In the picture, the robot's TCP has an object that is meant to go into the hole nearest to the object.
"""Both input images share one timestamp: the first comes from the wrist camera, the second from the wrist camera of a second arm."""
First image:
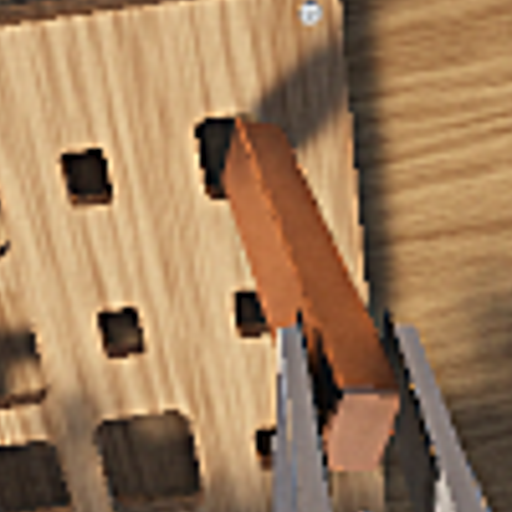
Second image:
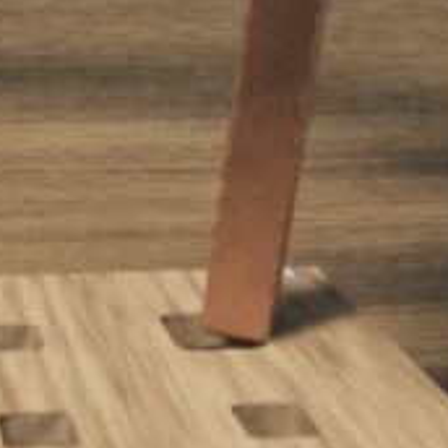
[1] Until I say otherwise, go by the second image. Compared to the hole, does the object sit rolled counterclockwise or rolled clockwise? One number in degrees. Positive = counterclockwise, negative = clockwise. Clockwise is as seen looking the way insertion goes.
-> -19.9

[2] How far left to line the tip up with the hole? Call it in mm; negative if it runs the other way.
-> 4

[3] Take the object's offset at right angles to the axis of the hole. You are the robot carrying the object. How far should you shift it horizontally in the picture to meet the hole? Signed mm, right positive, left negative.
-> -4 mm

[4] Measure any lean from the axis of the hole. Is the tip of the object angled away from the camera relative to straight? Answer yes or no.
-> yes

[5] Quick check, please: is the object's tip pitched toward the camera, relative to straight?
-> No

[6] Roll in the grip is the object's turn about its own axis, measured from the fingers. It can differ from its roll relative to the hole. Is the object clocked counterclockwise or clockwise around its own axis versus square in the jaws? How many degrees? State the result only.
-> 12.0 degrees clockwise

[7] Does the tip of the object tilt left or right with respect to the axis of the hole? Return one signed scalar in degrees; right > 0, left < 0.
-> -6.0
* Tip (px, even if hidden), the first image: [251, 153]
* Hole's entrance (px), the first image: [232, 157]
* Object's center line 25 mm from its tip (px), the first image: [277, 219]
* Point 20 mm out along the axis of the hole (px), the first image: [239, 203]
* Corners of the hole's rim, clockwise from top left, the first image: [192, 120], [259, 110], [269, 191], [206, 201]
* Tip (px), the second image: [238, 323]
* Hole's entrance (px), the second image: [212, 330]
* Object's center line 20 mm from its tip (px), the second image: [260, 182]
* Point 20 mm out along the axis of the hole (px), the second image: [218, 187]
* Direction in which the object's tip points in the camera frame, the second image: [-0.11, 0.88, 0.46]
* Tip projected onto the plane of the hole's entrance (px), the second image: [238, 328]
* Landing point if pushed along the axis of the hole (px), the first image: [251, 151]
